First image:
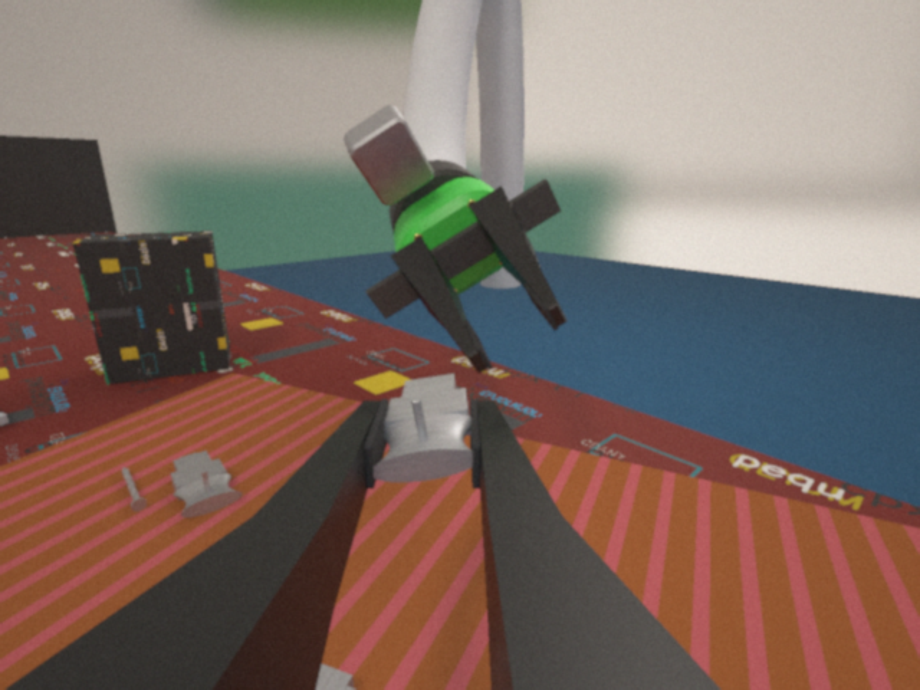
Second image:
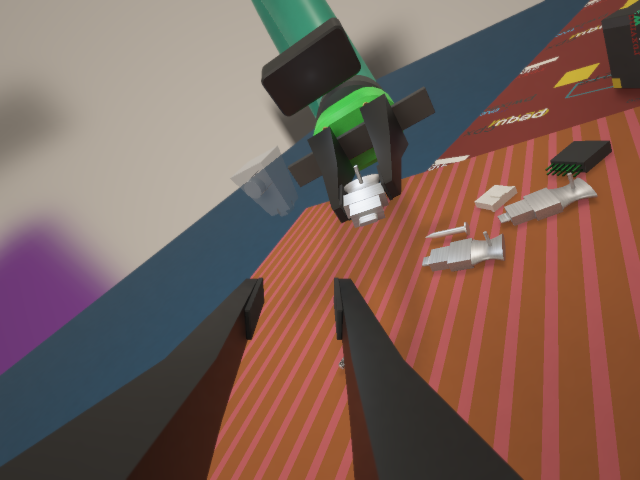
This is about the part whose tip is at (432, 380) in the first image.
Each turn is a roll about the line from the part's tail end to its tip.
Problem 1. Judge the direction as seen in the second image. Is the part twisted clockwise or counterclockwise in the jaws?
clockwise
